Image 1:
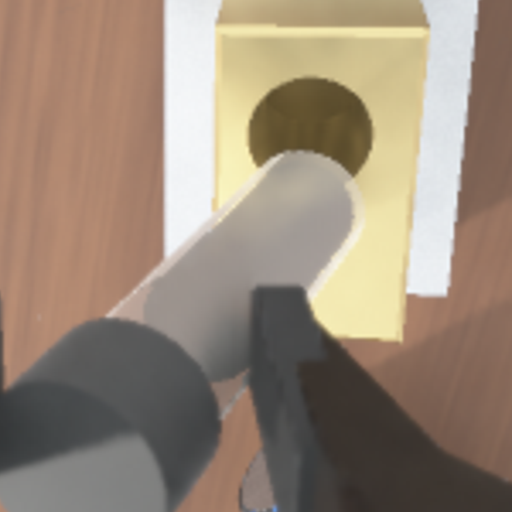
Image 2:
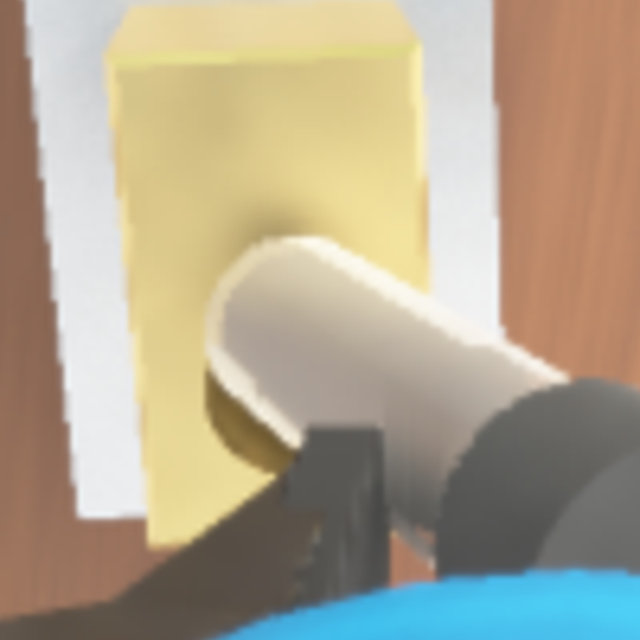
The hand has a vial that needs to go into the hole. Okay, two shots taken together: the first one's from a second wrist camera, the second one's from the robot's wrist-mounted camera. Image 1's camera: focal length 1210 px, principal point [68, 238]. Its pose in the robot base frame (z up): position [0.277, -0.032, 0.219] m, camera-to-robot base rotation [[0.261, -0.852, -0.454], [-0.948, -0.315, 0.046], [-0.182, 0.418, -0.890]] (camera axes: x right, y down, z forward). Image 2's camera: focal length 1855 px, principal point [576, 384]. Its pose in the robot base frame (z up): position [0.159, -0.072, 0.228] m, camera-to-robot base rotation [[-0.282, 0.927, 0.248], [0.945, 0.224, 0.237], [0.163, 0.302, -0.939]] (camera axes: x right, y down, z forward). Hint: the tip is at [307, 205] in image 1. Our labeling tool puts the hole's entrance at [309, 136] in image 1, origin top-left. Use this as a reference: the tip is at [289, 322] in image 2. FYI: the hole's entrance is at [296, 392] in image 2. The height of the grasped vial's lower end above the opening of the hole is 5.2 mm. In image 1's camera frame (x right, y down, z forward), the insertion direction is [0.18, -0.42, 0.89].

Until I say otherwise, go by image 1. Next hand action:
Tilt the vial's rear end 18° to the right, pivoting on its tip. Move the vial 9 mm toward the viewer. Then guide it straight in.
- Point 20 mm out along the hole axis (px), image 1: [309, 186]
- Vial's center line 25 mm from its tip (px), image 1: [248, 271]
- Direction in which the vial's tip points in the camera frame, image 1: [0.48, -0.39, 0.79]
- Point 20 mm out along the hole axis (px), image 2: [300, 457]
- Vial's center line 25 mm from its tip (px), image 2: [382, 388]
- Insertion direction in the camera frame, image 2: [-0.16, -0.30, 0.94]
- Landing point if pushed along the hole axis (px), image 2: [288, 308]
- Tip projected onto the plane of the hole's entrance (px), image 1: [308, 191]
